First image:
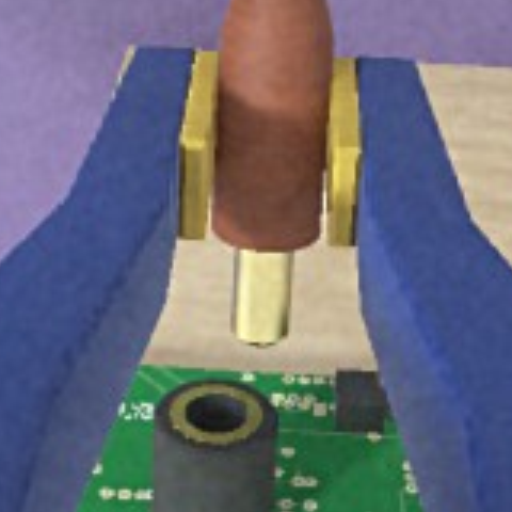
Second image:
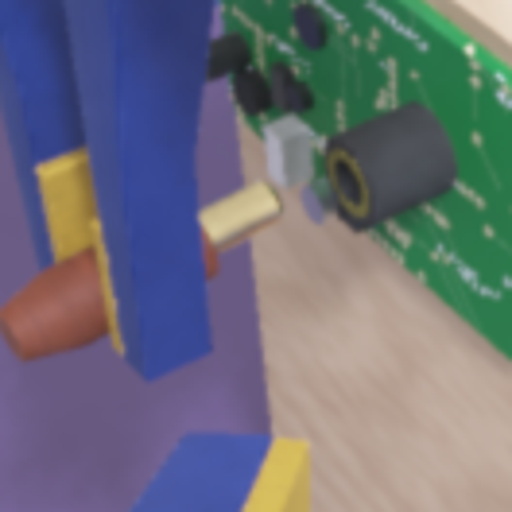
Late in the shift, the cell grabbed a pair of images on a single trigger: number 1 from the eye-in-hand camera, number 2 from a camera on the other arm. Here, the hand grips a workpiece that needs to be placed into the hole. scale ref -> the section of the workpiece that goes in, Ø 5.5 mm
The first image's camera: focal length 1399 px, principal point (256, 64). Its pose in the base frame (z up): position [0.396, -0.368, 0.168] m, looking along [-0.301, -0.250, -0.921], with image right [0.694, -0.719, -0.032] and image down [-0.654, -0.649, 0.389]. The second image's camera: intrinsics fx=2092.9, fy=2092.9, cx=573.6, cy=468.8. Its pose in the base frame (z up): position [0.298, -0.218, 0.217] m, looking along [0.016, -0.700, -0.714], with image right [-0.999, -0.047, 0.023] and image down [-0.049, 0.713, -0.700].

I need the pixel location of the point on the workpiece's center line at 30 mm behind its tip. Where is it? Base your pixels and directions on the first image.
(278, 28)
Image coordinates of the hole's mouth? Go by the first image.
(216, 413)
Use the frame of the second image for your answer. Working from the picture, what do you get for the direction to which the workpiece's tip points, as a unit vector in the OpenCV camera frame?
[0.78, -0.49, 0.38]
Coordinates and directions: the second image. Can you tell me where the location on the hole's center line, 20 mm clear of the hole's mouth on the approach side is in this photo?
(207, 246)
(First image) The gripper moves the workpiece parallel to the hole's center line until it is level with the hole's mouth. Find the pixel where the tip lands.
(254, 411)
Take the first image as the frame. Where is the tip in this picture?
(259, 336)
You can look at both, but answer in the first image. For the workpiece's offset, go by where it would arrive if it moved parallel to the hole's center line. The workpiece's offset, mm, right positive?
3.7 mm
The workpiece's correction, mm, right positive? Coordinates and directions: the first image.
-3.7 mm
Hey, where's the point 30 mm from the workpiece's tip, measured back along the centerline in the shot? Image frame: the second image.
(56, 312)
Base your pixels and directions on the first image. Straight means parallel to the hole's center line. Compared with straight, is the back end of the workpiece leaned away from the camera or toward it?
Away from the camera
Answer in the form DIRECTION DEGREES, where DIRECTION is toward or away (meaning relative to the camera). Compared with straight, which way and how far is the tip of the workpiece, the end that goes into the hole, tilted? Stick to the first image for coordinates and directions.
toward 5
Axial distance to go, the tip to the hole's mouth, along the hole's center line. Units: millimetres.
8.5 mm
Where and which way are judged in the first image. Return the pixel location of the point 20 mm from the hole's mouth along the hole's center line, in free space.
(224, 230)
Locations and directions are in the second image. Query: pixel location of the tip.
(273, 198)
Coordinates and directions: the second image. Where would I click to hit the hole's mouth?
(348, 183)
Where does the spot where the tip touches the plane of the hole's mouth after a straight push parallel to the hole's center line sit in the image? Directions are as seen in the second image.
(332, 172)
